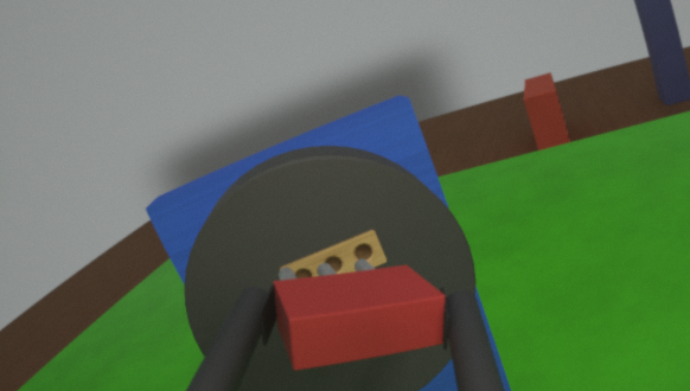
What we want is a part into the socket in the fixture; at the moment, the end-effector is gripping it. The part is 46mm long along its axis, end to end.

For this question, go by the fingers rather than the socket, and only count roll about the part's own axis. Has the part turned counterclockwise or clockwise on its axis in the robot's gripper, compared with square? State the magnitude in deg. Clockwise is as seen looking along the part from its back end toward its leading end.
Counterclockwise, 1.0 deg
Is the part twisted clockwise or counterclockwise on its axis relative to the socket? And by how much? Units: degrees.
Clockwise, 21.0 deg
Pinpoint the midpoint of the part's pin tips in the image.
(324, 270)
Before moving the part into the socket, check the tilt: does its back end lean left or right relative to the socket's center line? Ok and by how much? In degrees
Right, 10.8 deg
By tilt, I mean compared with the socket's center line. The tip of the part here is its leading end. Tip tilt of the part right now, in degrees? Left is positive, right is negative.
+10.8°
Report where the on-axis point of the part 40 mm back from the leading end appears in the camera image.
(363, 323)
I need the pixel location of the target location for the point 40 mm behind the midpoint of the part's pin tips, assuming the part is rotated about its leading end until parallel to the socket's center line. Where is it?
(333, 333)
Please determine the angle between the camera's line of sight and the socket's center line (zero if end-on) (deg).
22.1 deg
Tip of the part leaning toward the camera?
No
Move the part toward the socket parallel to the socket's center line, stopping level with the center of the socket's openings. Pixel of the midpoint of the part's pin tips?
(320, 241)
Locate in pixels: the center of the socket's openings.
(333, 265)
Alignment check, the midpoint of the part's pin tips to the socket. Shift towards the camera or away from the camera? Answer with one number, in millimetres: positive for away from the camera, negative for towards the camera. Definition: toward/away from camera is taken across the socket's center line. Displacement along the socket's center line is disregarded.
10
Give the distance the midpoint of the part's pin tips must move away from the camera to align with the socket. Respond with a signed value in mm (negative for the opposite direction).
10
